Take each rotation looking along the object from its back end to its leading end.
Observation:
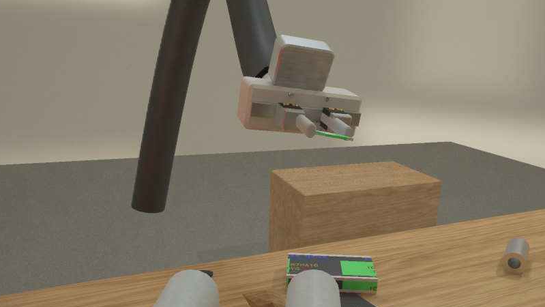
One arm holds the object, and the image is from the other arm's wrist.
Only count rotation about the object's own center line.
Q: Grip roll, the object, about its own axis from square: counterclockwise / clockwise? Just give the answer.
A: counterclockwise

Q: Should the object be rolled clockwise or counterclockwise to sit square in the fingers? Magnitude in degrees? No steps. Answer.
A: clockwise, 5 degrees
